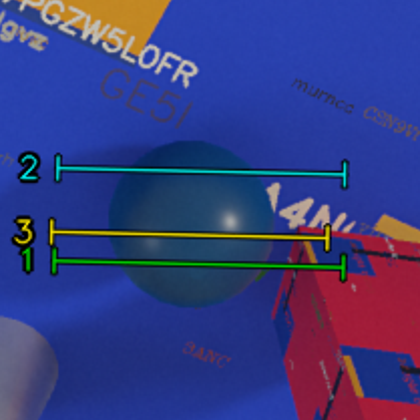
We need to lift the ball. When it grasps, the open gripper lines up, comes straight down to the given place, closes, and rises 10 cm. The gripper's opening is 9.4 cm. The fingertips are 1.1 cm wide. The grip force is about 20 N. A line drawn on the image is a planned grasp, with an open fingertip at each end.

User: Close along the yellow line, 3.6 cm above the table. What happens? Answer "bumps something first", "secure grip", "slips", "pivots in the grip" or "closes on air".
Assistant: secure grip
